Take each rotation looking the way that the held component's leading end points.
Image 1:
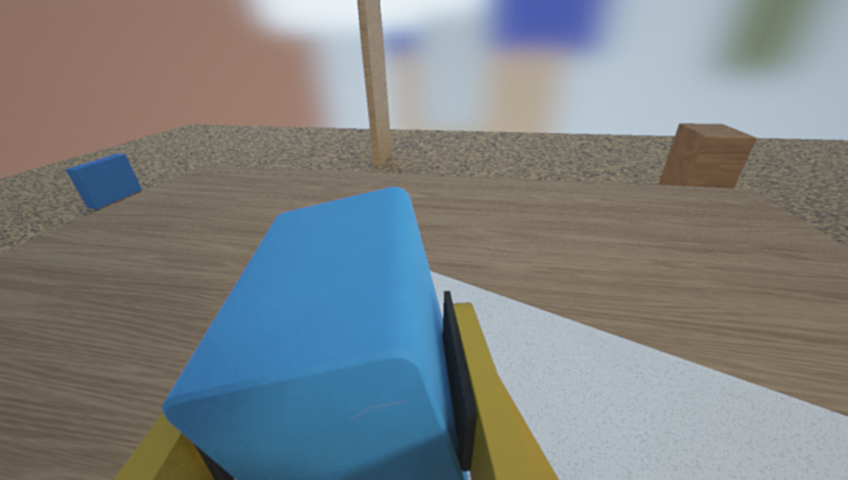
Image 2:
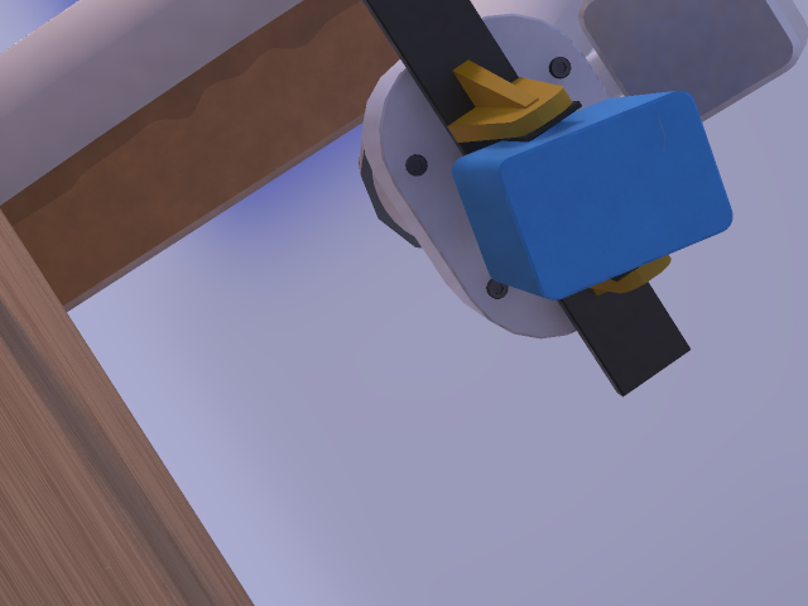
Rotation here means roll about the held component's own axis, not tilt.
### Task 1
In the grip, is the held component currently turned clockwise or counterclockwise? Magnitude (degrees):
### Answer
Counterclockwise, 13 degrees
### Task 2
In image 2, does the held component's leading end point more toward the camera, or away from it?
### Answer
Toward
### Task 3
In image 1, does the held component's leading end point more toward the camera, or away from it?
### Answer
Away
